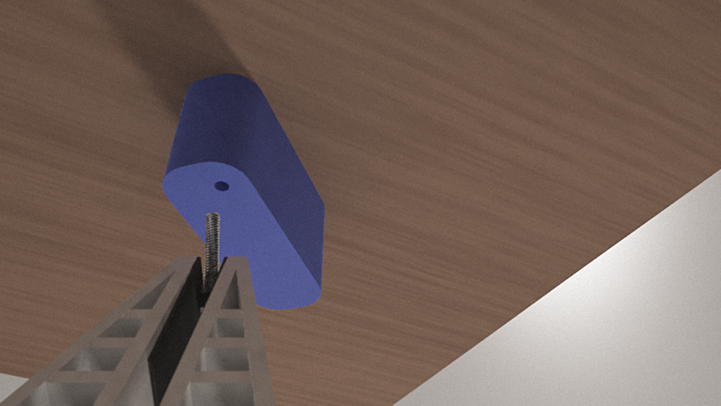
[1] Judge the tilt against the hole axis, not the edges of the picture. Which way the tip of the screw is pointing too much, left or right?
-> It points too much to the left.

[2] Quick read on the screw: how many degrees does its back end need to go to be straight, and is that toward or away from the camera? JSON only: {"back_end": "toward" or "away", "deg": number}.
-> {"back_end": "toward", "deg": 7}

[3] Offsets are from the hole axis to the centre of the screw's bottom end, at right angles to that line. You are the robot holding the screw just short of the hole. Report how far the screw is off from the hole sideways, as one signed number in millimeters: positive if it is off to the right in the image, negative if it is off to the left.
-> -0.8 mm
